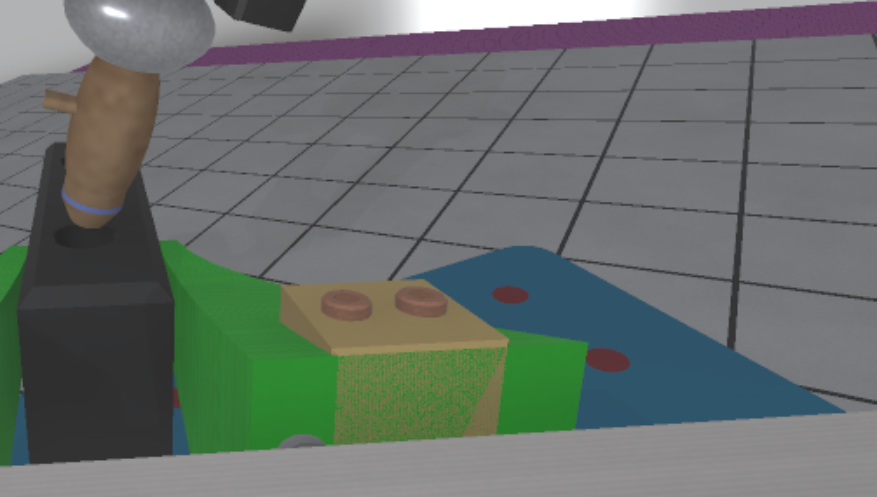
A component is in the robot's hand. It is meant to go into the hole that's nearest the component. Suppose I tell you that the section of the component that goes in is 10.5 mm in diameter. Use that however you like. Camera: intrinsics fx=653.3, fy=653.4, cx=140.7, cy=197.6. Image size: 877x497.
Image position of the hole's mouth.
(85, 234)
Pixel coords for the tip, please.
(86, 219)
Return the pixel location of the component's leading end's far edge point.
(87, 210)
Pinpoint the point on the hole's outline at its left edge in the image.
(53, 235)
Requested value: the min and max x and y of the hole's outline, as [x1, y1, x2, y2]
[53, 222, 116, 248]
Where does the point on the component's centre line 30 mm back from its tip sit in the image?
(130, 53)
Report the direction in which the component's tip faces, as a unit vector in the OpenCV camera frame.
[-0.26, 0.86, 0.45]
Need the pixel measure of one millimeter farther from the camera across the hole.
2.4
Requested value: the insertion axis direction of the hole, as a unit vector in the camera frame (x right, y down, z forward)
[0.00, 0.93, 0.36]
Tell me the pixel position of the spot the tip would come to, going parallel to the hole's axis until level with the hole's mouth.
(87, 232)
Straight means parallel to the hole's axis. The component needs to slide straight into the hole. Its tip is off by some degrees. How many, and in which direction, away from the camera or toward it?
8 degrees, away from the camera.
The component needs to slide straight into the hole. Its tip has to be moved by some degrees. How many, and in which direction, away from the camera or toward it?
8 degrees, toward the camera.
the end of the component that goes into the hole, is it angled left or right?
left
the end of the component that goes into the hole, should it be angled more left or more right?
right
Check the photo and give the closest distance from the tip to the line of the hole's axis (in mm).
1.1 mm
